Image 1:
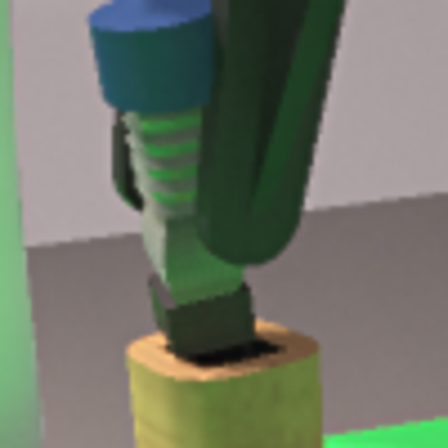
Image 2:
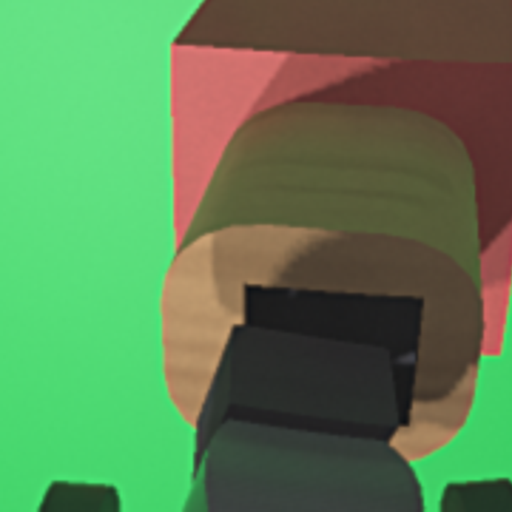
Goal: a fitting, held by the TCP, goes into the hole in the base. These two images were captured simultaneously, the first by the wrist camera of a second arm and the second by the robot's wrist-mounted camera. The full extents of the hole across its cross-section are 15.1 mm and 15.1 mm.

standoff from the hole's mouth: 2.3 mm
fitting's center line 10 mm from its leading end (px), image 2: (291, 474)
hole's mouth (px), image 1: (222, 348)
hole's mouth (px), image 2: (329, 359)
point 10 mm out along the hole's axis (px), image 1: (218, 287)
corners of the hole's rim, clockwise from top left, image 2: (243, 283), (424, 297), (409, 427), (243, 413)
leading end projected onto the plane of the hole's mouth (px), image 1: (206, 345)
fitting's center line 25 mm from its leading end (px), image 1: (182, 186)

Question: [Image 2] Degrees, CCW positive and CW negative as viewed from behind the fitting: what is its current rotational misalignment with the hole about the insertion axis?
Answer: -15°

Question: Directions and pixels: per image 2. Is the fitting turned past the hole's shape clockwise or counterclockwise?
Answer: clockwise
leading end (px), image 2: (289, 383)

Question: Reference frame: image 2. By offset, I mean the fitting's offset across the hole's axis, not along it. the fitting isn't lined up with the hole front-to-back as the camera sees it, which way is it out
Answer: back, away from the camera

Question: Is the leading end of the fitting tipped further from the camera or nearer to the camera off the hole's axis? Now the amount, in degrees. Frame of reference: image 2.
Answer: 8° nearer

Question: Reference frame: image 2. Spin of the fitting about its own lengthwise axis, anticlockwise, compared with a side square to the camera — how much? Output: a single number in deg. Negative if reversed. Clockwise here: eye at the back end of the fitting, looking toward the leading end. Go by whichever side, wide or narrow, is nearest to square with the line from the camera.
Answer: -17

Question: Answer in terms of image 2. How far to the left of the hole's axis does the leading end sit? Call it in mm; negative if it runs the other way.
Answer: 3.0

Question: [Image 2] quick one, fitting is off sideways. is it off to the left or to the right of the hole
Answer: to the left
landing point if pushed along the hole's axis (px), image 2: (293, 367)
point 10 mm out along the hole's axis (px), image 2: (316, 434)
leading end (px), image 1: (205, 332)
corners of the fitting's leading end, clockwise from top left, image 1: (158, 324), (231, 306), (254, 340), (176, 360)

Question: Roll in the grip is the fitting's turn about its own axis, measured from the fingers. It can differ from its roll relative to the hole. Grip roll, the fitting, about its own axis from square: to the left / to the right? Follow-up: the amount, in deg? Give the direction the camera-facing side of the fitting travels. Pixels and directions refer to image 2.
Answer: 15° right

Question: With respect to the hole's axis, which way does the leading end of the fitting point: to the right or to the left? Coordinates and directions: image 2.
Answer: left

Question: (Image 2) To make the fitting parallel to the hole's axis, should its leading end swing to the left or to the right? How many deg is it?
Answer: 10° right

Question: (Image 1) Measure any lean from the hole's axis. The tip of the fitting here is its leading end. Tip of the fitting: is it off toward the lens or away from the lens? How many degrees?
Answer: Away from the lens, 12°

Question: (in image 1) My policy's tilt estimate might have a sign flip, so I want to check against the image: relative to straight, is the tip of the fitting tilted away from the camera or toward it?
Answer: The tip is tilted away from the camera.
